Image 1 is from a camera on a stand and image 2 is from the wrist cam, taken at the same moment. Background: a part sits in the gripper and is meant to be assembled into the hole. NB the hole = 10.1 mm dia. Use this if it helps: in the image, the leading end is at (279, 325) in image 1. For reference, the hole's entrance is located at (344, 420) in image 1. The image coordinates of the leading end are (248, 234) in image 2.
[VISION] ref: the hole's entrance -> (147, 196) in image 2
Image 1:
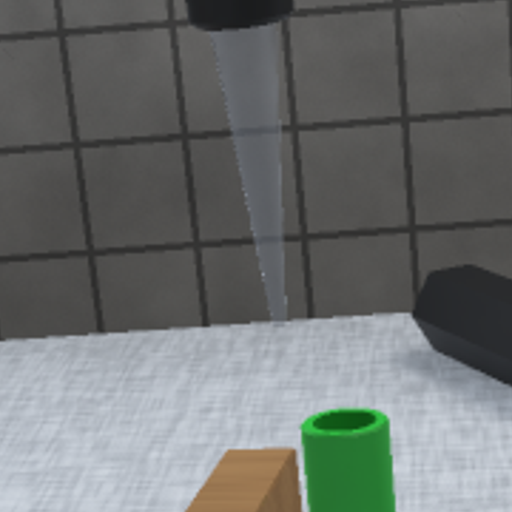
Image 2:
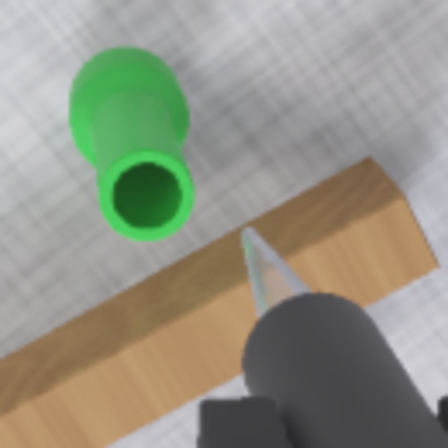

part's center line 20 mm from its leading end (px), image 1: (263, 191)
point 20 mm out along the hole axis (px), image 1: (333, 295)
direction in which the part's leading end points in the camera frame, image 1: [0.11, 0.92, 0.38]
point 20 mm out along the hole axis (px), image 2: (155, 235)
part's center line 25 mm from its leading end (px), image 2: (280, 296)
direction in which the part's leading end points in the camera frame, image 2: [-0.05, -0.43, 0.90]
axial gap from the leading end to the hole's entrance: 18.4 mm
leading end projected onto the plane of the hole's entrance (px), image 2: (232, 198)
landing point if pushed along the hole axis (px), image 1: (291, 444)

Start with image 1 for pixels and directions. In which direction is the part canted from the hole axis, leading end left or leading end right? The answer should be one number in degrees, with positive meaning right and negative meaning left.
+1

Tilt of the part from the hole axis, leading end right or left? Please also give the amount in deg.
1° right

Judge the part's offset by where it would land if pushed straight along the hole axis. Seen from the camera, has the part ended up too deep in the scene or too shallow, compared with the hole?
Too shallow

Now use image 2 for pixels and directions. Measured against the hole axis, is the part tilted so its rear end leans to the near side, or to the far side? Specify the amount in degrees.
1° to the far side
